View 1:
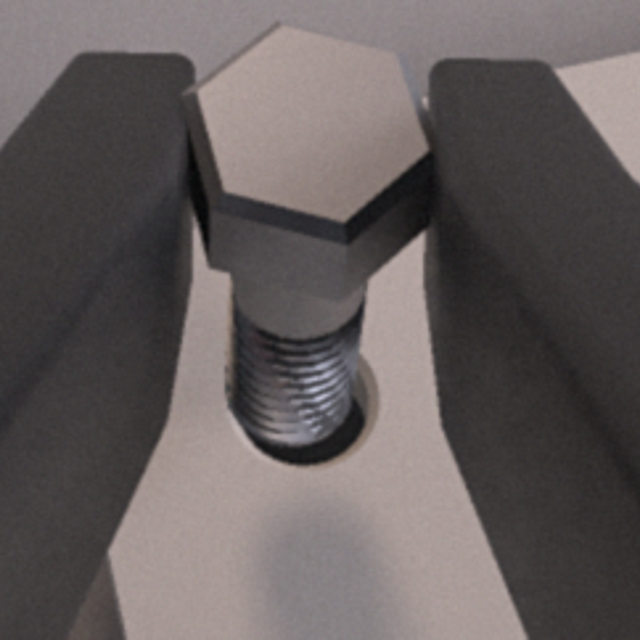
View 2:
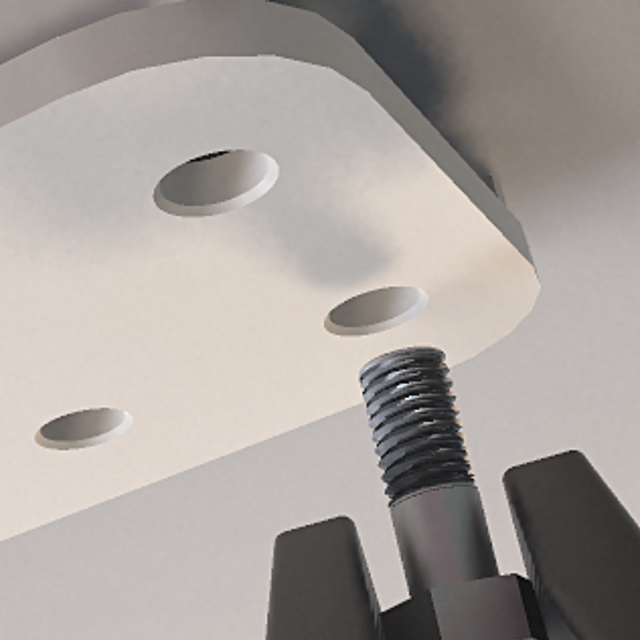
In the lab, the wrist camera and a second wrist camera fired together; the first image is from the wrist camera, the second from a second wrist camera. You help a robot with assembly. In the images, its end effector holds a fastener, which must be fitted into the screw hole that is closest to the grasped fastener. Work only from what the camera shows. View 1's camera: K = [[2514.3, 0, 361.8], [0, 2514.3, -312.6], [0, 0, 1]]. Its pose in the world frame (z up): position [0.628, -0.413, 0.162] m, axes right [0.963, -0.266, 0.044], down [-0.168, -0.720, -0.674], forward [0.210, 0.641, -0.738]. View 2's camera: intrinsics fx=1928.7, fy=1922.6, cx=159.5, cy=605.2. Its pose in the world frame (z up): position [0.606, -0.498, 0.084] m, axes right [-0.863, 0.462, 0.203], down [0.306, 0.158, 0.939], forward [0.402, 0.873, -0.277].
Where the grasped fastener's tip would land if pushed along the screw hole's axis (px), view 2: (383, 297)
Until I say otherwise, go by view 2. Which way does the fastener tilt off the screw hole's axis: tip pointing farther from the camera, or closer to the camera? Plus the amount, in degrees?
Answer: Closer, 2 degrees
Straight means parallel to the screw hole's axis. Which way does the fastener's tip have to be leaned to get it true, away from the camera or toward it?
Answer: Away
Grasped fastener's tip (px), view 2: (401, 363)
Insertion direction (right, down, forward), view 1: [-0.04, 0.67, 0.74]
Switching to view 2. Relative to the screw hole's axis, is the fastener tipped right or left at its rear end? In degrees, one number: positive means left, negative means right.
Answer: 1
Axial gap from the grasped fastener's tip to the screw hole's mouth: 6.4 mm
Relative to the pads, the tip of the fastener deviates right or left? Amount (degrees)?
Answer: Right, 2 degrees
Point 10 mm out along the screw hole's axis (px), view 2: (402, 413)
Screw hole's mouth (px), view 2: (376, 311)
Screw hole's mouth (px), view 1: (303, 398)
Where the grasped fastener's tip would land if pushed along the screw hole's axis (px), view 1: (286, 437)
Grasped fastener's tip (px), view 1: (289, 388)
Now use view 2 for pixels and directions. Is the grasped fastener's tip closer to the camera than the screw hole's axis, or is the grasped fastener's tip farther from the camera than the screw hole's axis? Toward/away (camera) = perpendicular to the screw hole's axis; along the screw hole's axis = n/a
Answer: Closer
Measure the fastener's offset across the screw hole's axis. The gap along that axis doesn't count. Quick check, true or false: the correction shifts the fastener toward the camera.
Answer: False
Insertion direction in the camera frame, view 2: [-0.20, -0.94, 0.28]
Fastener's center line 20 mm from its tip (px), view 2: (453, 580)
